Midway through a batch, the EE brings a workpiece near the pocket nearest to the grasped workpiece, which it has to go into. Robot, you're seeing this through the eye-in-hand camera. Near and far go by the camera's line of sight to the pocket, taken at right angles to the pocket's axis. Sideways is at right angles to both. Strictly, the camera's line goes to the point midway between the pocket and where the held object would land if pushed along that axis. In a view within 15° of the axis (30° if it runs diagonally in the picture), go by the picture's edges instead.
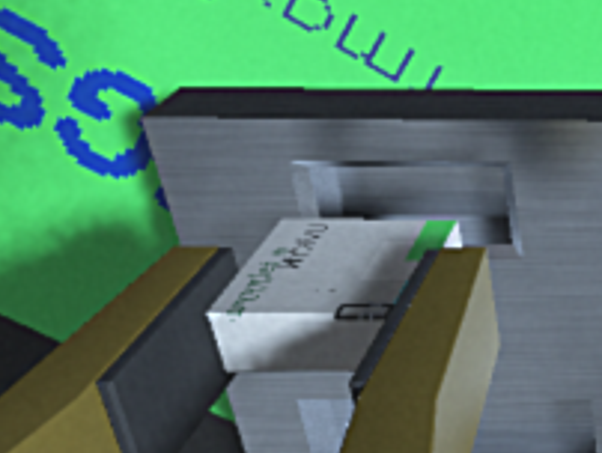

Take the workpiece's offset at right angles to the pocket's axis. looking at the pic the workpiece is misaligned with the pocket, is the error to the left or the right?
to the left
